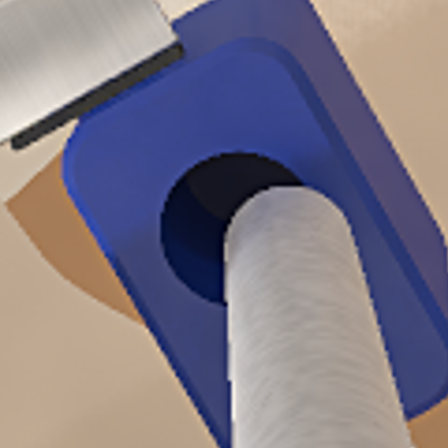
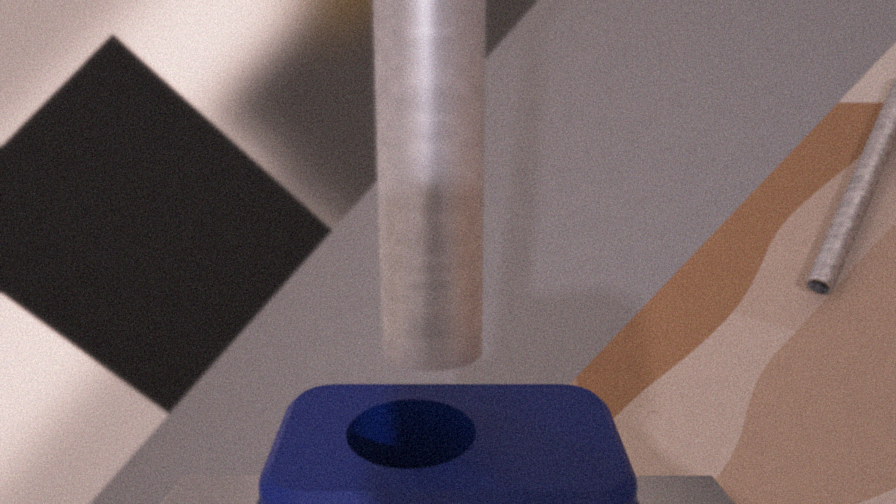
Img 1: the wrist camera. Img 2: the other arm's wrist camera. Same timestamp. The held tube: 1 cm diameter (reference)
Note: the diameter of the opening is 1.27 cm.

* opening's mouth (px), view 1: (239, 229)
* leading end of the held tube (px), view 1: (289, 249)
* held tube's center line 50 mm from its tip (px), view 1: (315, 407)
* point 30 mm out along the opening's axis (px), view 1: (221, 323)
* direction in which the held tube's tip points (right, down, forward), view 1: [-0.08, -0.16, 0.98]
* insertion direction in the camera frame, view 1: [-0.03, -0.19, 0.98]
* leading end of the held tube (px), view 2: (432, 350)
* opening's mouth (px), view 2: (411, 431)
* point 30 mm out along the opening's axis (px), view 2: (405, 124)
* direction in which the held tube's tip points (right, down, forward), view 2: [0.00, 0.97, 0.25]
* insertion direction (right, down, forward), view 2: [0.00, 0.95, 0.31]
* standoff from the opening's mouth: 0.70 cm
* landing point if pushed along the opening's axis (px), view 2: (432, 412)
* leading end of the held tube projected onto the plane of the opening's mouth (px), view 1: (291, 230)
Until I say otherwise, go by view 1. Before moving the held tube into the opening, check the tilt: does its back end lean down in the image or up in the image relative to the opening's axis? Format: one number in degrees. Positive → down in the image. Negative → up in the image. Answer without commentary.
-2
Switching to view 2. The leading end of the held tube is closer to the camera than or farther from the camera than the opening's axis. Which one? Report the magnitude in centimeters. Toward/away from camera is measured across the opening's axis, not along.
farther, 0.35 cm
